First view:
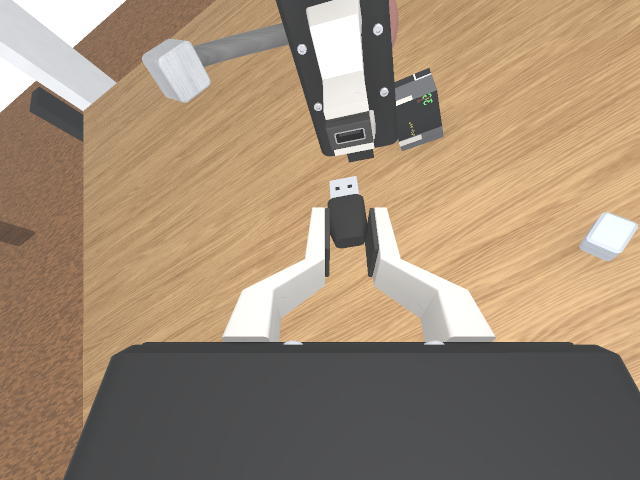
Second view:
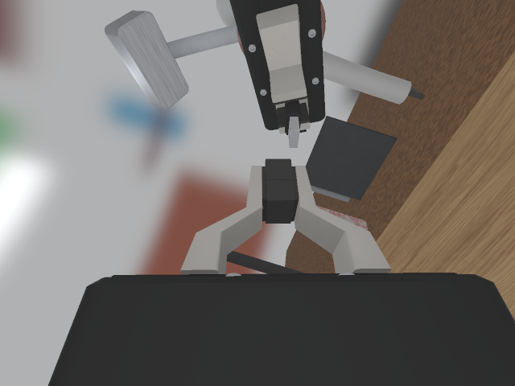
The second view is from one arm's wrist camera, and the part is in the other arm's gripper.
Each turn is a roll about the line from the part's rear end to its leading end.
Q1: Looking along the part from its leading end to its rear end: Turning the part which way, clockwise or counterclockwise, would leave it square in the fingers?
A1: counterclockwise
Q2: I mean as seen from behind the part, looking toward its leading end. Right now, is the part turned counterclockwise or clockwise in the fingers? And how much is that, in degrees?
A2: counterclockwise, 13.0°
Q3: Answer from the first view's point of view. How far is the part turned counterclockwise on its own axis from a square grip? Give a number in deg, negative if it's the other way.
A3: 13.0
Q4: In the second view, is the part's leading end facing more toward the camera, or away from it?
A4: toward
